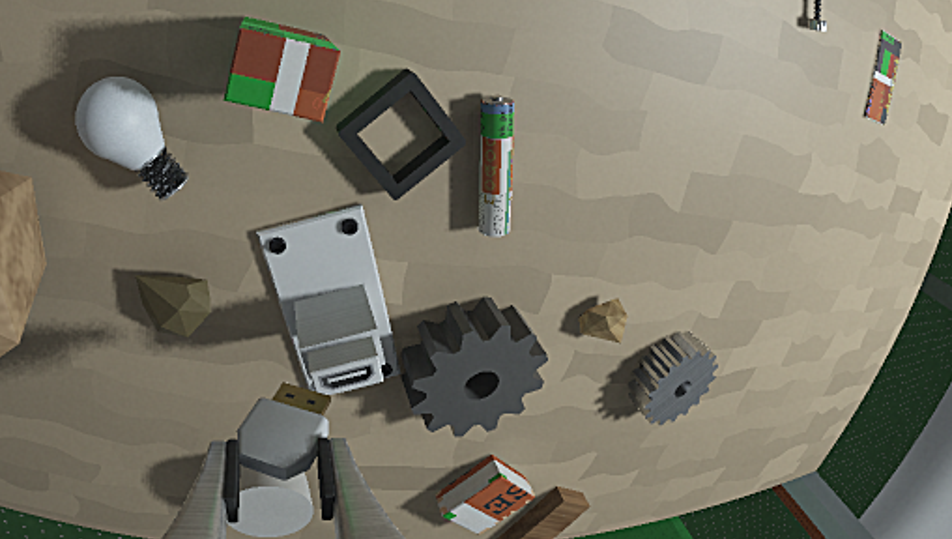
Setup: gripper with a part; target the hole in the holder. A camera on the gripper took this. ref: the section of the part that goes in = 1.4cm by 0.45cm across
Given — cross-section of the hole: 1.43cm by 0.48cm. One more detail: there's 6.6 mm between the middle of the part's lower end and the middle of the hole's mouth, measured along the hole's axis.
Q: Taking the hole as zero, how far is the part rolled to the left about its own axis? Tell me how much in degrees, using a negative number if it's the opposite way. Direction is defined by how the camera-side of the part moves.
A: -15

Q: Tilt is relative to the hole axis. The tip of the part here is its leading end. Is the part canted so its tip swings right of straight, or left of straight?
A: Right

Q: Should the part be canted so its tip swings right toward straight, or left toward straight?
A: Left

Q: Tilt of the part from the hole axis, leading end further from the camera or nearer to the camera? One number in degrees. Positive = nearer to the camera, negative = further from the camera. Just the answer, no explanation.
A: 2

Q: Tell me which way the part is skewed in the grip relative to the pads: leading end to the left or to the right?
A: right

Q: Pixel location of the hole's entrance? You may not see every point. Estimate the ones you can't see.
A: (347, 378)

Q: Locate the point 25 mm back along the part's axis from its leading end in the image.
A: (266, 460)

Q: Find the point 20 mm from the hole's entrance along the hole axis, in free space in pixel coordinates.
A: (357, 426)

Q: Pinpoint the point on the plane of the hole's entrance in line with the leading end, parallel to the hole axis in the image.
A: (305, 378)
